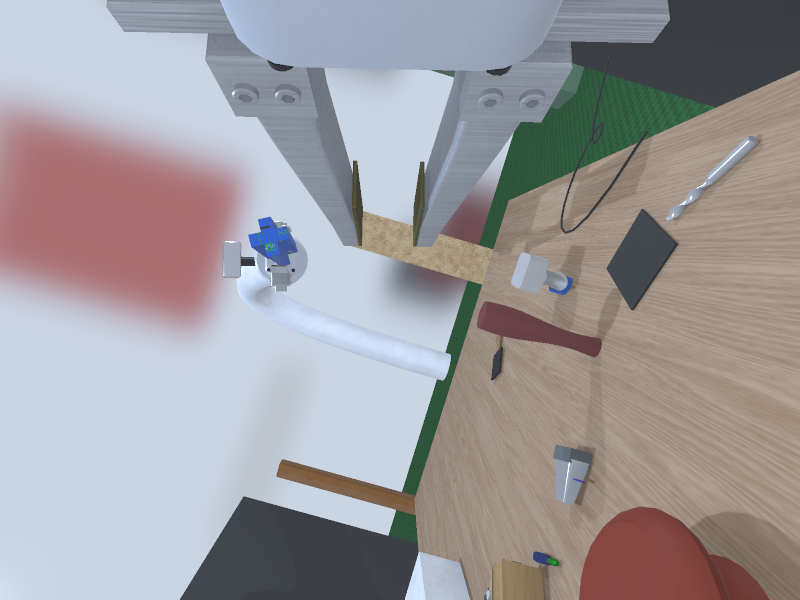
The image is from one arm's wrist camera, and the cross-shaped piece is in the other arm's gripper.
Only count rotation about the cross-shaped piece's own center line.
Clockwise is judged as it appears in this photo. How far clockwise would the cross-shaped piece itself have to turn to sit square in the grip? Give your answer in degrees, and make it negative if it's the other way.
14.2

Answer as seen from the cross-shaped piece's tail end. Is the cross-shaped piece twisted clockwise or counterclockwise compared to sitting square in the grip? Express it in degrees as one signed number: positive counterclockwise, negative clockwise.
-14.2

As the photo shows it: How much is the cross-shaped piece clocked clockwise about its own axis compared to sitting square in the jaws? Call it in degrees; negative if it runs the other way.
-14.2
